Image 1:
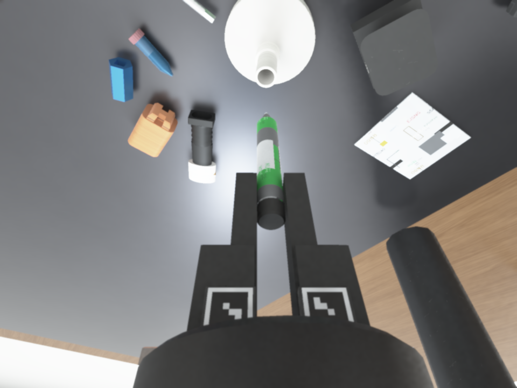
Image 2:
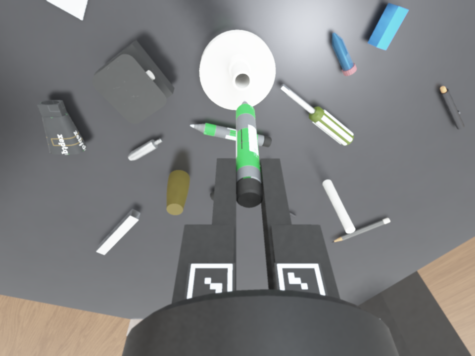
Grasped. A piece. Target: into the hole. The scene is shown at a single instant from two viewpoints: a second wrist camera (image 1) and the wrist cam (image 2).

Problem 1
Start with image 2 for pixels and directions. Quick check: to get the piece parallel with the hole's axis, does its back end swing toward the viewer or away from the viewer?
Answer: Toward

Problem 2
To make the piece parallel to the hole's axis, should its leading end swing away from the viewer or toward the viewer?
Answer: Away

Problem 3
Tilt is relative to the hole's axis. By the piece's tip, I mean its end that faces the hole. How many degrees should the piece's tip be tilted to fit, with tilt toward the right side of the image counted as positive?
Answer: -5°

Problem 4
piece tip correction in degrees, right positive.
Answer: -5

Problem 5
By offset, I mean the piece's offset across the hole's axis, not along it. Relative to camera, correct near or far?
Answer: Far

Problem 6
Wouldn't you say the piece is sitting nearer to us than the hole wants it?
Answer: Yes

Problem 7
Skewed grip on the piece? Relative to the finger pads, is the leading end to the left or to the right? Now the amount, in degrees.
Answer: 0°
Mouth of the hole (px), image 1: [265, 77]
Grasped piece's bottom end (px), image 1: [266, 113]
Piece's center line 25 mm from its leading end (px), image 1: [267, 131]
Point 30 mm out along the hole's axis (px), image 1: [264, 96]
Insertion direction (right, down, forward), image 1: [0.06, -0.74, 0.68]
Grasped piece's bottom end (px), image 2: [244, 100]
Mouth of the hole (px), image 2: [242, 81]
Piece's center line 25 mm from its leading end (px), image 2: [245, 117]
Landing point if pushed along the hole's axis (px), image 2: [239, 78]
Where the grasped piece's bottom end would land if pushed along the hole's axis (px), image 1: [268, 80]

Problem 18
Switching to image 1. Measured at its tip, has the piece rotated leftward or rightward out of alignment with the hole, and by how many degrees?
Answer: Leftward, 4°

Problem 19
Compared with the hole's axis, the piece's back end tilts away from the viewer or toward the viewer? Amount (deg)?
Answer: 4° toward
